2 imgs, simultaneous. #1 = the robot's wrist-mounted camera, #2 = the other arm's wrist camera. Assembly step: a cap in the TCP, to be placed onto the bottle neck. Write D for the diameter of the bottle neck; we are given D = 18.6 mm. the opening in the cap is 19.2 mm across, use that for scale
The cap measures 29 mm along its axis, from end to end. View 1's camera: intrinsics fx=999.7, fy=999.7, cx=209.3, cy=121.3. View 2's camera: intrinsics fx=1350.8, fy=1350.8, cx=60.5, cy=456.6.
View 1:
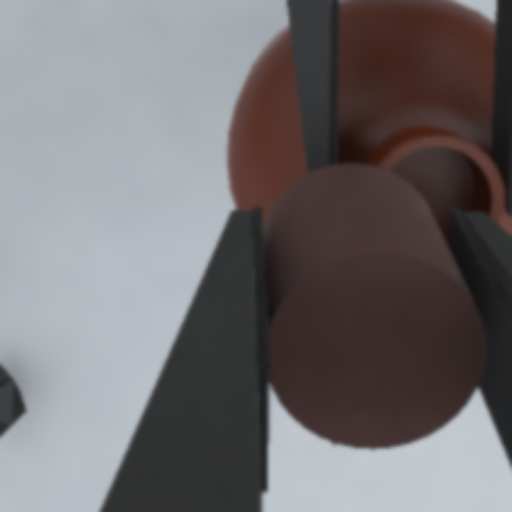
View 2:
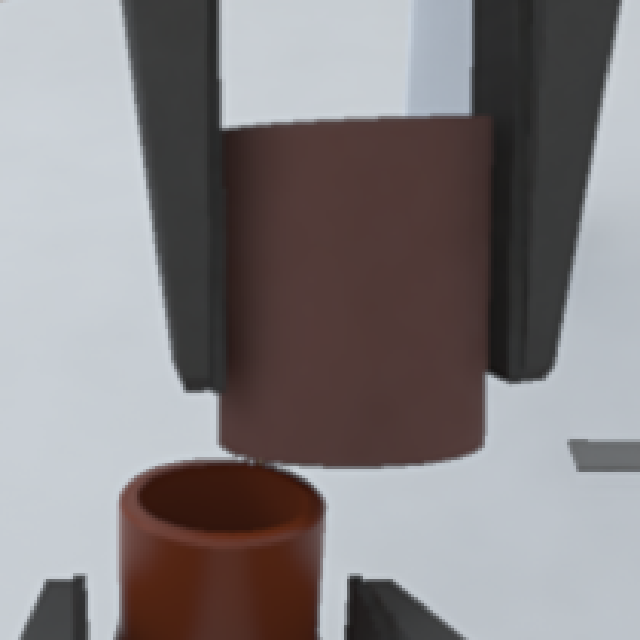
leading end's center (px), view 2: (348, 444)
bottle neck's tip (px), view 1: (436, 201)
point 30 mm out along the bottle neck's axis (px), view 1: (484, 247)
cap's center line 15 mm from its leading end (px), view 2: (349, 281)
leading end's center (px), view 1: (348, 245)
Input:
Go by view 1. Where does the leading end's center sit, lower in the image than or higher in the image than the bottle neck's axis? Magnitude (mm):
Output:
6 mm lower
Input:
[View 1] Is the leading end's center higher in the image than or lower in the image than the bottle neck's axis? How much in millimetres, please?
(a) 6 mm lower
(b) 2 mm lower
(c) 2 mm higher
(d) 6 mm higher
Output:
a
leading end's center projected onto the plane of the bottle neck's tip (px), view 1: (347, 242)
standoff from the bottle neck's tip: 3 mm
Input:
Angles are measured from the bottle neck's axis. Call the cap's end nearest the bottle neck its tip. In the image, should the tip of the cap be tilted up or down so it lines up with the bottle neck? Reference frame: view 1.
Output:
down
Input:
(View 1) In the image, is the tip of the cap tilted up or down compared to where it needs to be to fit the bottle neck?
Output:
up
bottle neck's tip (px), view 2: (221, 496)
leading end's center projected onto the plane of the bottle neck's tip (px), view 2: (347, 469)
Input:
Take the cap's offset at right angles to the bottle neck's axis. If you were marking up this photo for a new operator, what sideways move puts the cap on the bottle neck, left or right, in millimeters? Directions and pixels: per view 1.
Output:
Right, 12 mm
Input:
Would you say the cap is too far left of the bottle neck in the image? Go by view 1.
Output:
Yes
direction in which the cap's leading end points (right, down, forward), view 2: [0.04, 0.98, 0.19]
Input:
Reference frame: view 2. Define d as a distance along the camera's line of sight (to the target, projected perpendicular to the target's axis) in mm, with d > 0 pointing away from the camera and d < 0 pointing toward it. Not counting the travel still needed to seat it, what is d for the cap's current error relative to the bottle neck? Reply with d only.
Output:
8
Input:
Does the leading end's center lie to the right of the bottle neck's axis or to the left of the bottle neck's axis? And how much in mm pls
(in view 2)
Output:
11 mm right
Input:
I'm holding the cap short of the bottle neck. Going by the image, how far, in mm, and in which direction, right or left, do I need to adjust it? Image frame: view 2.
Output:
11 mm, left
